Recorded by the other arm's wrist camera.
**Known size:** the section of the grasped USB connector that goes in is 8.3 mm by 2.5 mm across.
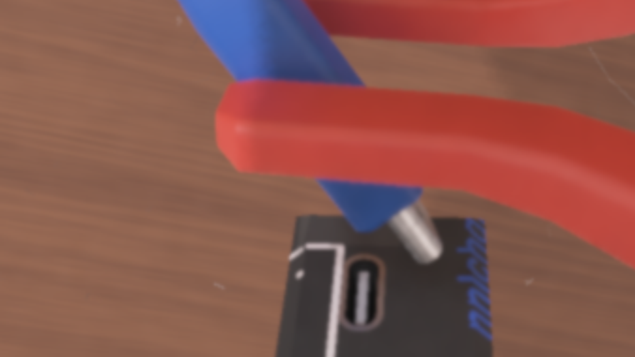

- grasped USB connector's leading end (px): [423, 236]
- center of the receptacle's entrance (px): [362, 291]
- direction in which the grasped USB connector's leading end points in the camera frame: [0.53, 0.75, 0.40]
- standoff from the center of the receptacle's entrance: 6.4 mm
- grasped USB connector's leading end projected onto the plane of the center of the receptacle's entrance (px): [422, 290]
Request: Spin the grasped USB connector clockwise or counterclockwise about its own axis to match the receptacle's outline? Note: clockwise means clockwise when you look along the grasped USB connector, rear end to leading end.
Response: clockwise
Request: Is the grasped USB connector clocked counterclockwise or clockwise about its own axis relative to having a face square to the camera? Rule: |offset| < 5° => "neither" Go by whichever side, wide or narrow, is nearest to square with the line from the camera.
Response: clockwise
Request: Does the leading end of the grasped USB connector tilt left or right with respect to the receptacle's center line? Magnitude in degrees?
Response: right, 32°
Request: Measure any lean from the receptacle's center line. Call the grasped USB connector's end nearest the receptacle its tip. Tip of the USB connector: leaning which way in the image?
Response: Right
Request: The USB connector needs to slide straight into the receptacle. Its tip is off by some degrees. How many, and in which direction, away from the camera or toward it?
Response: 3 degrees, toward the camera.
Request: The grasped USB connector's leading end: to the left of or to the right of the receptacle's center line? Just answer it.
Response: right
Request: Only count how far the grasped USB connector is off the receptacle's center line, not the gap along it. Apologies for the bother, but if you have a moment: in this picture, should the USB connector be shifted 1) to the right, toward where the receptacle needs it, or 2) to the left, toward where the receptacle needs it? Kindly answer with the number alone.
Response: 2
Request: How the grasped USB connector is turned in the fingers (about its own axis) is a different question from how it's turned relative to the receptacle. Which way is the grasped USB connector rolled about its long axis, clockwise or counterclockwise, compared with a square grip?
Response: counterclockwise
